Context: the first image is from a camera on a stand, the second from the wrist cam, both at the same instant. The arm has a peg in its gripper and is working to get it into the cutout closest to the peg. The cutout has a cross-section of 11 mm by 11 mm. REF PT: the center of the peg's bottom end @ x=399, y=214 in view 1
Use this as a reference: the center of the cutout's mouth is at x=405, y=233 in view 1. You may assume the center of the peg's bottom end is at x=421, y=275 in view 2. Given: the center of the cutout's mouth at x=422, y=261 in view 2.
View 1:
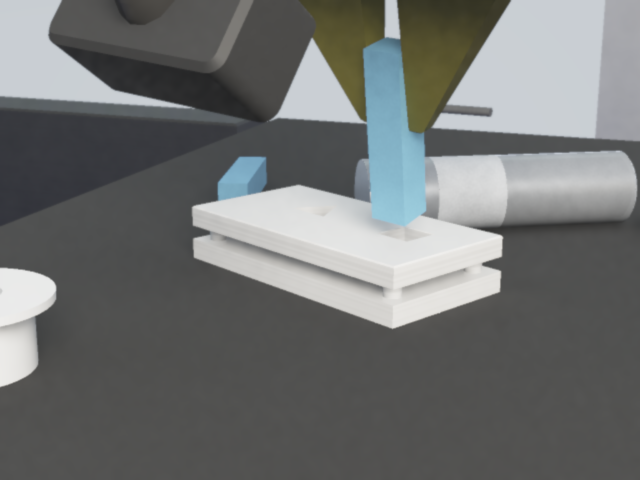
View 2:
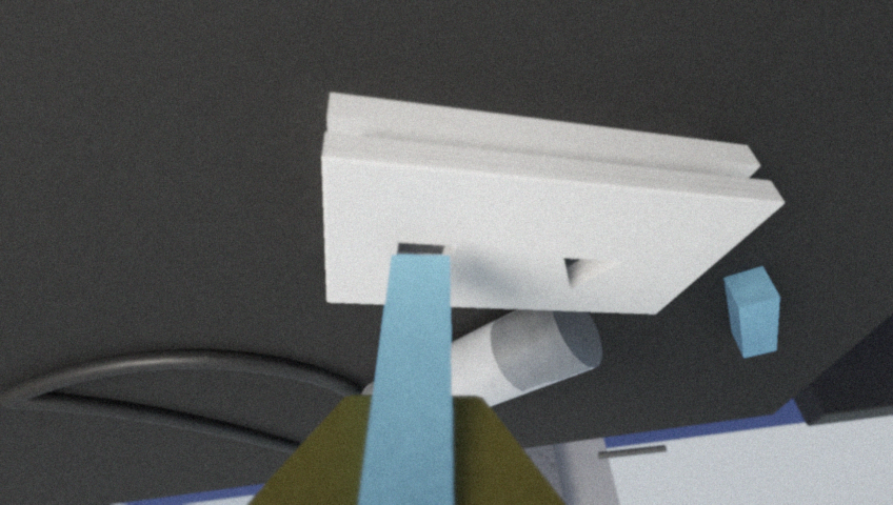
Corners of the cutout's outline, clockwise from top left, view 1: x=377, y=233, x=404, y=226, x=433, y=234, x=406, y=241
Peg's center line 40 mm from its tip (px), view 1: x=393, y=75
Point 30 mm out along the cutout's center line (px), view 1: x=408, y=127
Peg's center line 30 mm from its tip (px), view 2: x=413, y=425
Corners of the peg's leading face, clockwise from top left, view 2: x=391, y=254, x=450, y=255, x=449, y=295, x=394, y=295
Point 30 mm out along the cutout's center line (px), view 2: x=430, y=407
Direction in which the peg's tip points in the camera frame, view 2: [-0.01, -0.68, 0.73]
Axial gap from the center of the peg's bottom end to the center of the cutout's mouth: 6.5 mm
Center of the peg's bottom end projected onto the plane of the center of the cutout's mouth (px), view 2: x=420, y=248
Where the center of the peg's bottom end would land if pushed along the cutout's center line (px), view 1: x=398, y=237
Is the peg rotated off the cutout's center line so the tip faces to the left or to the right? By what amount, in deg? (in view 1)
Right, 3°
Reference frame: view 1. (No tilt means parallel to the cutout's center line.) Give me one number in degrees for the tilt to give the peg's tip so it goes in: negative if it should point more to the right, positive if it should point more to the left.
+3°
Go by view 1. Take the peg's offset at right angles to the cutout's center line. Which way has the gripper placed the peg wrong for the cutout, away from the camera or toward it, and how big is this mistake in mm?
Toward the camera, 3.9 mm.
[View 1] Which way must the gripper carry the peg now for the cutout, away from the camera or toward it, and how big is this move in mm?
Away from the camera, 3.9 mm.
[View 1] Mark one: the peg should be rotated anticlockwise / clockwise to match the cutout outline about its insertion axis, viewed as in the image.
clockwise
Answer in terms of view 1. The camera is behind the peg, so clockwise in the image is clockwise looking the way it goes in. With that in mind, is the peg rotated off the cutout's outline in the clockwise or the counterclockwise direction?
It's rotated off in the counterclockwise direction.
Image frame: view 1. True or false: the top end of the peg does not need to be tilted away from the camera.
False
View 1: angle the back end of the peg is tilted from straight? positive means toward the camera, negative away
+12°
